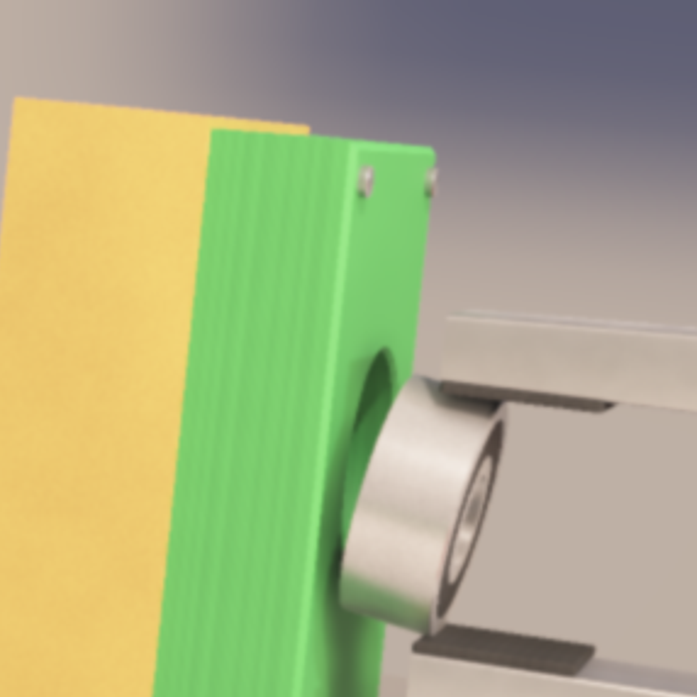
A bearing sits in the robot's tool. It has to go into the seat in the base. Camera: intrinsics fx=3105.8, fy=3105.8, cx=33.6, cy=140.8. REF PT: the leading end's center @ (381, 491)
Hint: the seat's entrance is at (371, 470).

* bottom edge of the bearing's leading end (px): (344, 608)
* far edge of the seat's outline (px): (392, 474)
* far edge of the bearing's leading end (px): (399, 492)
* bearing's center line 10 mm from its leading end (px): (445, 511)
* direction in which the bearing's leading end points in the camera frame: [-0.92, -0.27, 0.29]
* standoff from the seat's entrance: 5 mm
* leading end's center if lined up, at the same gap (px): (403, 475)
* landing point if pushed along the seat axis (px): (347, 486)
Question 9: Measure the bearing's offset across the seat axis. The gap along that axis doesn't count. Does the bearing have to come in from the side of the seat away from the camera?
No
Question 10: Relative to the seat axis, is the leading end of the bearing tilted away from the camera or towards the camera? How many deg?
towards, 1.7°
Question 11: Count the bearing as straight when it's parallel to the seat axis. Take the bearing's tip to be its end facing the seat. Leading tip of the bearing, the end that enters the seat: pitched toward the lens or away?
Toward the lens
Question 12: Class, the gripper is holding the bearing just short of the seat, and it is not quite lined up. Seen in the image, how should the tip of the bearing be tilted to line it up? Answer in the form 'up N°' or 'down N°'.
down 9.9°
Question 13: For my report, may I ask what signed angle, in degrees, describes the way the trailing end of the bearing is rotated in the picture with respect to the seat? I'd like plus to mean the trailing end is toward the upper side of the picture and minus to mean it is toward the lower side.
-9.9°
